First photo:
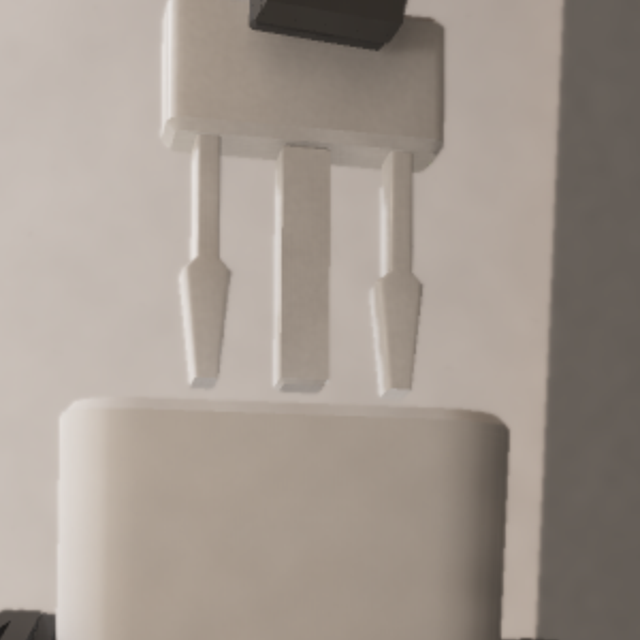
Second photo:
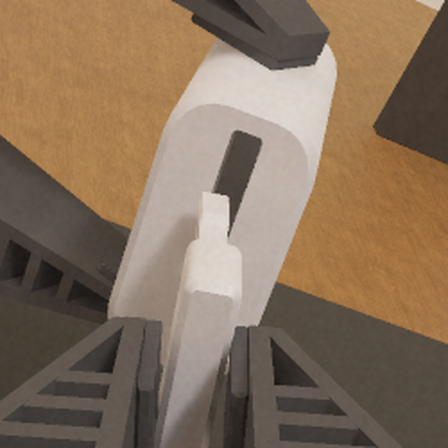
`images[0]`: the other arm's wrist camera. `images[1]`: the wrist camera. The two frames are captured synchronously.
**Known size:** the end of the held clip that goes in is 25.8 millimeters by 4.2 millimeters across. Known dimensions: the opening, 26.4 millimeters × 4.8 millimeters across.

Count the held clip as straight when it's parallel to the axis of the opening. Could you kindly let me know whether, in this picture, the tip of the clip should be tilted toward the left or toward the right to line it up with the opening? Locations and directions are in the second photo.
The tip should be tilted toward the right.
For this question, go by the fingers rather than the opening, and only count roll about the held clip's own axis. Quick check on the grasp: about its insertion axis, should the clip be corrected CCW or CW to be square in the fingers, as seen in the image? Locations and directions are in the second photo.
CCW
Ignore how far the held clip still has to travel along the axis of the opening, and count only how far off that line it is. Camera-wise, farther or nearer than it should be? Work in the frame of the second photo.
Farther
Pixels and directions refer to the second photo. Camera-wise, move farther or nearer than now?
Nearer
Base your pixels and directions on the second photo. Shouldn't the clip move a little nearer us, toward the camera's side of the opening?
Yes
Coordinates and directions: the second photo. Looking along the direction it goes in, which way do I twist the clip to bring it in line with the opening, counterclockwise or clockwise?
Twist it 8° clockwise.
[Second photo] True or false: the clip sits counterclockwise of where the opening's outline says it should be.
True.
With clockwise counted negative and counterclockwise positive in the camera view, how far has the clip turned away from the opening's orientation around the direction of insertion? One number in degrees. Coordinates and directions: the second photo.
+8°
